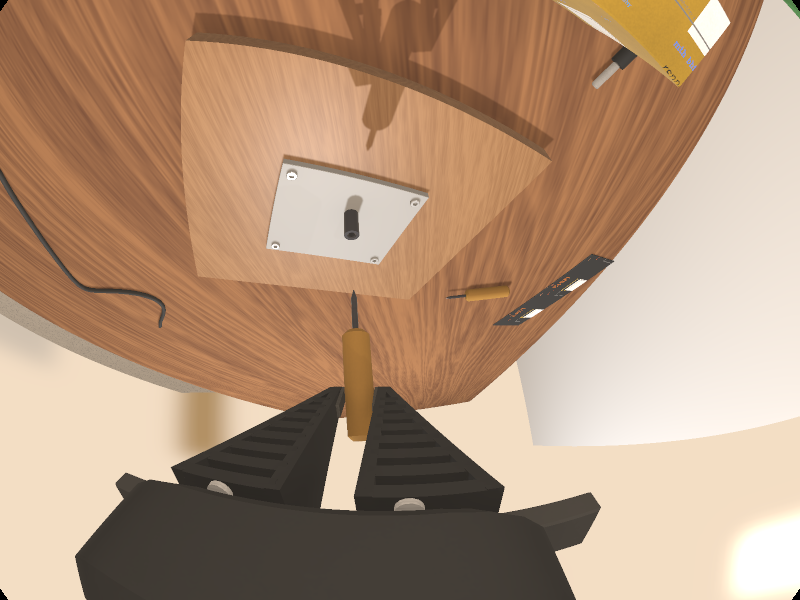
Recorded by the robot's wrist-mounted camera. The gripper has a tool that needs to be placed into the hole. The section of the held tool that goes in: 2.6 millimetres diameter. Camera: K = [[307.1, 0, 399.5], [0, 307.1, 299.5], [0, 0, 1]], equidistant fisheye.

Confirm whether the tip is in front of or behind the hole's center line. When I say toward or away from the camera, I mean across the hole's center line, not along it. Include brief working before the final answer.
Tip at (353, 290), hole at (351, 235)
Gap along the axis ≈ 32.4 mm
Pushed straight in, it lands at (351, 232)
Its miss has a component of 2.9 px toward the viewer
Scale that way ≈ 1.25 px/mm
Offset = 2.9 / 1.25 = 2.3 mm
So: in front
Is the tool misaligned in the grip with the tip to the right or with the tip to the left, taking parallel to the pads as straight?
left
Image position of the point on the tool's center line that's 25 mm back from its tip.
(356, 344)
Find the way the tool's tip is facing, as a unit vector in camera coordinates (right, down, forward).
[-0.11, -0.89, 0.44]
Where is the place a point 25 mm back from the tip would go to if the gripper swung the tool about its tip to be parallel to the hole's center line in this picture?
(357, 344)
